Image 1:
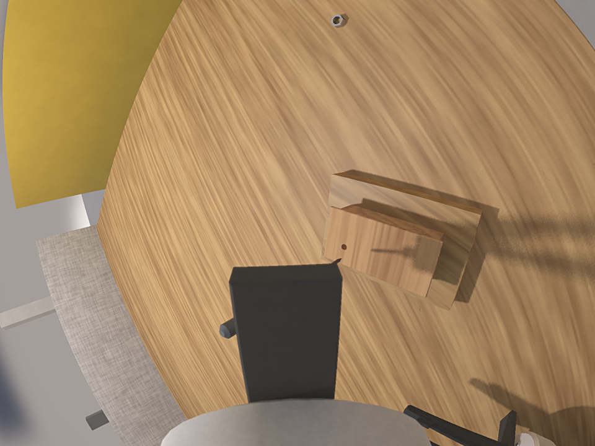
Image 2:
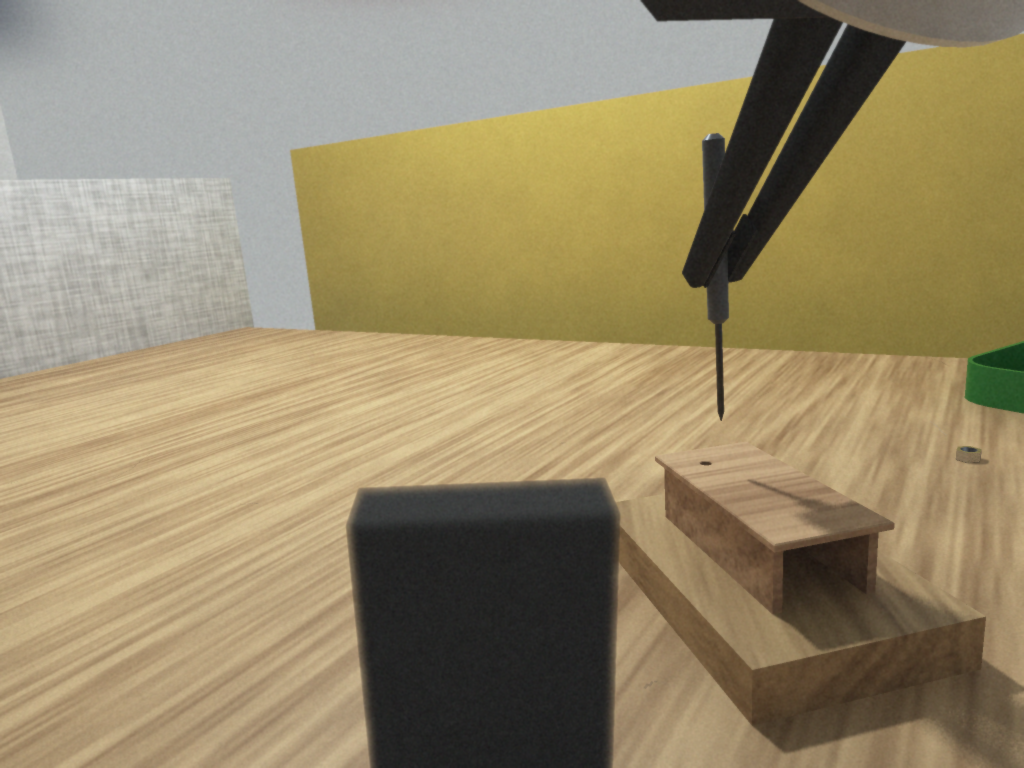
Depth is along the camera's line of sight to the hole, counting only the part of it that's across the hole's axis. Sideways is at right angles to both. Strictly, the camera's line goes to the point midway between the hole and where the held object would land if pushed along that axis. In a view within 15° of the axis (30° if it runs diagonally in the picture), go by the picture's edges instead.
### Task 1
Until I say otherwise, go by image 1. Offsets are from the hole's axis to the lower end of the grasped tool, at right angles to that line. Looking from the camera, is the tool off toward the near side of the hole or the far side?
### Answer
Near side

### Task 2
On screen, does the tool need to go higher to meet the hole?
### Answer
Yes

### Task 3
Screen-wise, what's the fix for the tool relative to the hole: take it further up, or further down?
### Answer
Take it further up on the screen.
